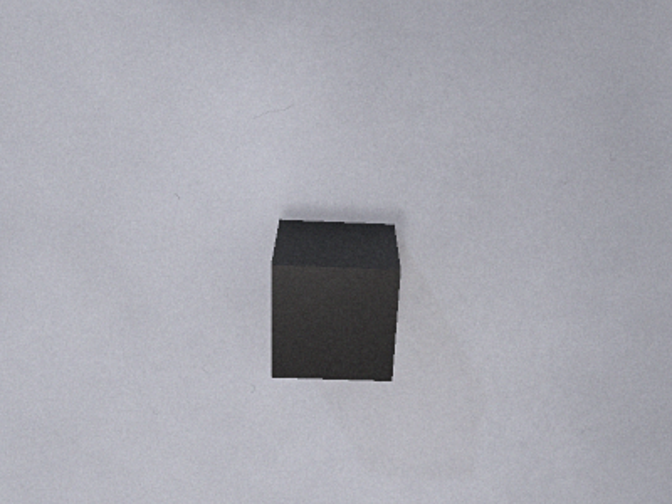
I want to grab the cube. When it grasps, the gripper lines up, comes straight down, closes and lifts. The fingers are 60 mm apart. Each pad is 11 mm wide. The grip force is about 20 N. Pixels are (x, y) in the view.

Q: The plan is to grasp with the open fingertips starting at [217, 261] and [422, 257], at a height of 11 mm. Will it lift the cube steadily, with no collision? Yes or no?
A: Yes
